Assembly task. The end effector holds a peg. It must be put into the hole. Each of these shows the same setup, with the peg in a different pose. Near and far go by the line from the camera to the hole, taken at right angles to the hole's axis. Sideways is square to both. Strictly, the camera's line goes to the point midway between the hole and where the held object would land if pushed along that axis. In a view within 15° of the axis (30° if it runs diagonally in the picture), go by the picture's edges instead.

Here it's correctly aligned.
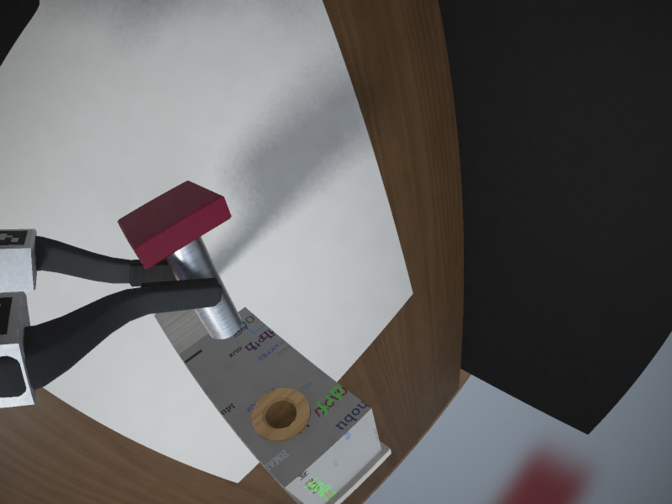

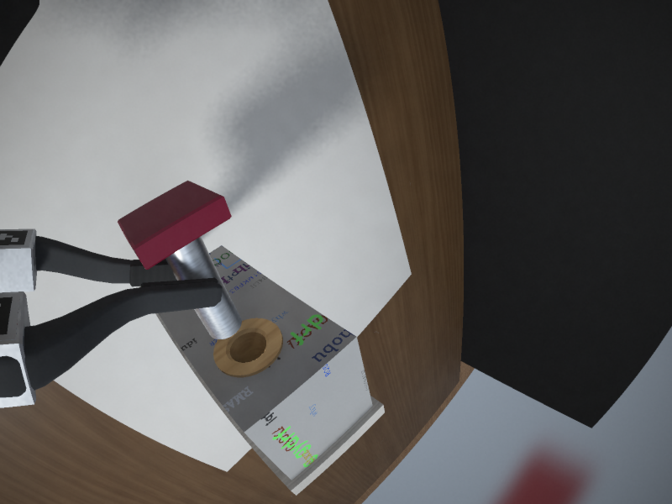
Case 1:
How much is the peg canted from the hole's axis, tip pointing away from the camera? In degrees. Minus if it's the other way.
0
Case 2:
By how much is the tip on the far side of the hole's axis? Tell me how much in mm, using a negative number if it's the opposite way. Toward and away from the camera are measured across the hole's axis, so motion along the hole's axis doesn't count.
-4
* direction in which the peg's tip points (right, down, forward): [0.19, 0.80, 0.57]

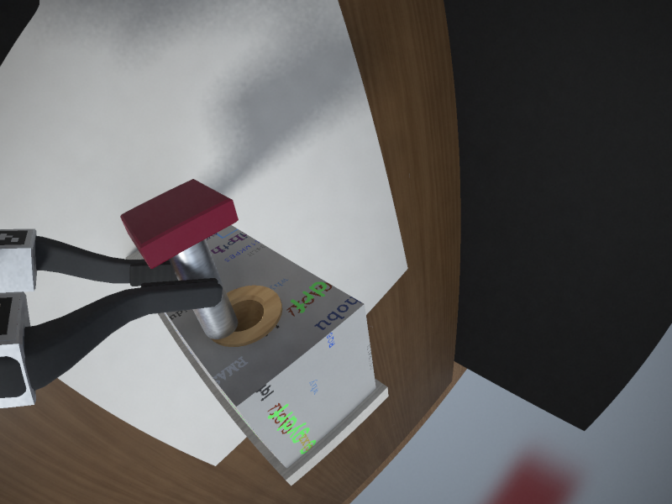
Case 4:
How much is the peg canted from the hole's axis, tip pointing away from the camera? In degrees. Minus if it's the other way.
1
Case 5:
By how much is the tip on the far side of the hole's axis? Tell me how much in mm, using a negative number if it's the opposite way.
-1
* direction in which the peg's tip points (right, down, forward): [0.11, 0.81, 0.58]

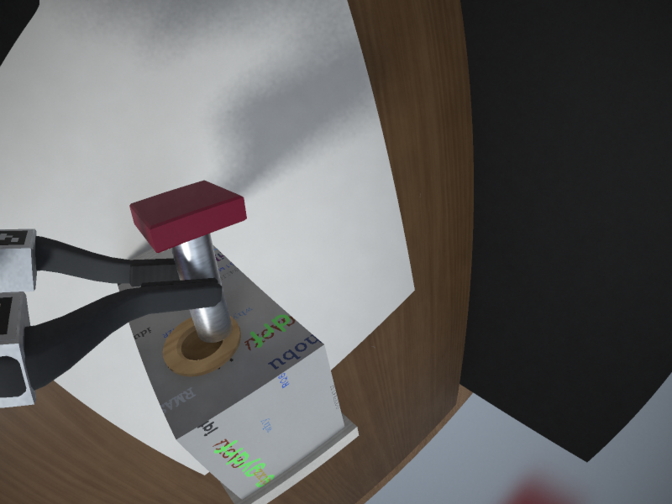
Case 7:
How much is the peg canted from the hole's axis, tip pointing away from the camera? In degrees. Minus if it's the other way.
-1
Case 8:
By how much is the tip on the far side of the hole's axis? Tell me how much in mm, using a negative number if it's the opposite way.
0
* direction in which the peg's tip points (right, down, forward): [0.04, 0.88, 0.47]
